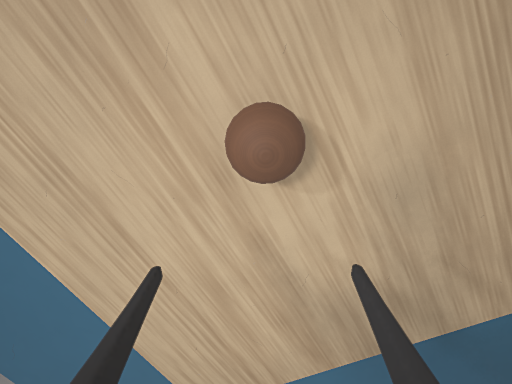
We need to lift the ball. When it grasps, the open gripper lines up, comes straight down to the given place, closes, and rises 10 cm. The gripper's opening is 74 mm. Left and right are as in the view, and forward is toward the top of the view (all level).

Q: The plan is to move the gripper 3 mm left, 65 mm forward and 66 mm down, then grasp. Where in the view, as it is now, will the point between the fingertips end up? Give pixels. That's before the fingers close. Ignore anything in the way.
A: (251, 81)

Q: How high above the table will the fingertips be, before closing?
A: 30 mm

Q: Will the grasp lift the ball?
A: No
